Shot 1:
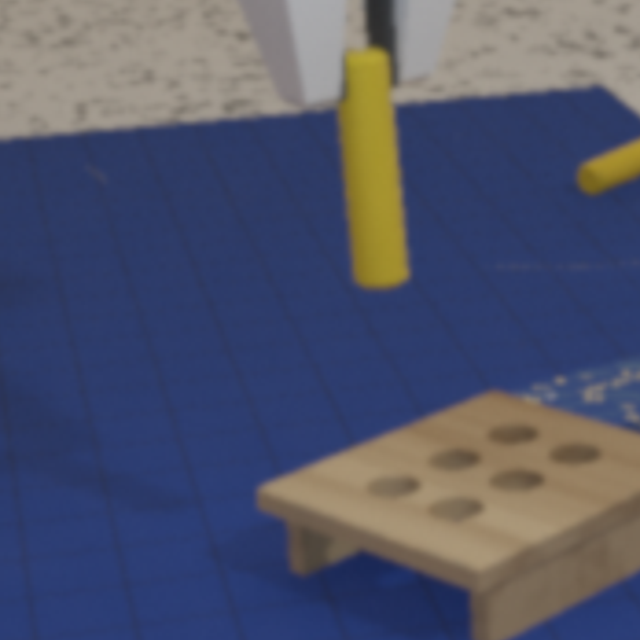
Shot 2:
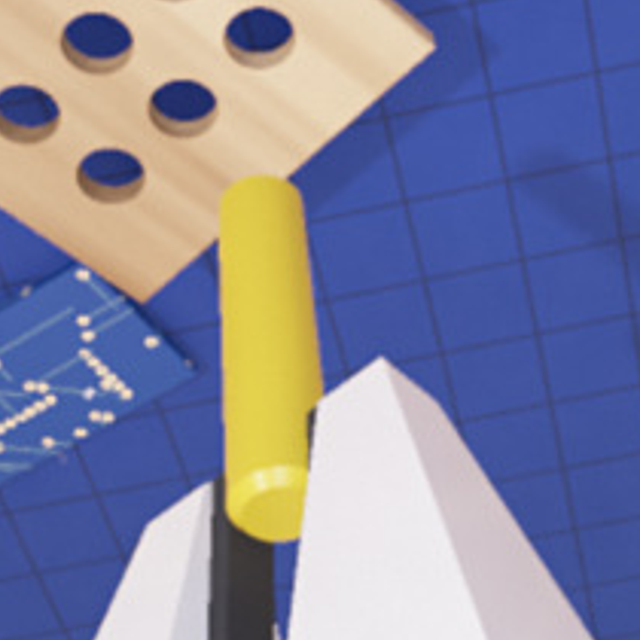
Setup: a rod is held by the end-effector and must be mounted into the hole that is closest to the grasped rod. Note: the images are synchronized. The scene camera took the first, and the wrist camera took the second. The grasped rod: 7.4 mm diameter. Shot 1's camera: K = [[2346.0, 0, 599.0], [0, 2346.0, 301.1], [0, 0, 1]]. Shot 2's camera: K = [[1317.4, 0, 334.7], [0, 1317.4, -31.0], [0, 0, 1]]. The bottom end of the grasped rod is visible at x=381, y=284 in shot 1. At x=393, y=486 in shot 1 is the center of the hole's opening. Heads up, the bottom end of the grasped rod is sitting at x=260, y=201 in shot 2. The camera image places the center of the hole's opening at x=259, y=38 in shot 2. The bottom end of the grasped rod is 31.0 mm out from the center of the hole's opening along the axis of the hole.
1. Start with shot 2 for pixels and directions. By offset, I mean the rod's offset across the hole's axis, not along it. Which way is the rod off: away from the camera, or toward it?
toward
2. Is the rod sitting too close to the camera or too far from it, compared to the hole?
Too close
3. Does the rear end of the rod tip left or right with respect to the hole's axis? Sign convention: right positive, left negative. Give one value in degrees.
2
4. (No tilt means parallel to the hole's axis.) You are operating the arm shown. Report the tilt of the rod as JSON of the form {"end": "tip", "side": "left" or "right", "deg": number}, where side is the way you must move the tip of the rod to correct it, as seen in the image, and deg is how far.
{"end": "tip", "side": "right", "deg": 2}
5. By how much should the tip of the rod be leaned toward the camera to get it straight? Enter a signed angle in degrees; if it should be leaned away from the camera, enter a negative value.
-3°
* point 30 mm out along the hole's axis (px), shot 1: x=382, y=288
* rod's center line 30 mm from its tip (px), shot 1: x=361, y=70
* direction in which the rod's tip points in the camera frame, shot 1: [0.07, 0.96, 0.27]
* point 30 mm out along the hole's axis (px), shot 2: x=260, y=205
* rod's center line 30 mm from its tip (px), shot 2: x=279, y=483
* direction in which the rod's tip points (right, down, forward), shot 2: [-0.09, -0.50, 0.86]
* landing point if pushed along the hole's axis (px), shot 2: x=259, y=28
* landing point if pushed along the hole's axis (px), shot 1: x=393, y=489
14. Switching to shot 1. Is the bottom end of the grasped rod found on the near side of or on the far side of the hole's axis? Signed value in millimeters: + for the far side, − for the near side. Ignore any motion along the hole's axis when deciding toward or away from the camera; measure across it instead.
-1.2
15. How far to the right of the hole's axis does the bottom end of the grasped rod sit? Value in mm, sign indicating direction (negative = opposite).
0.0
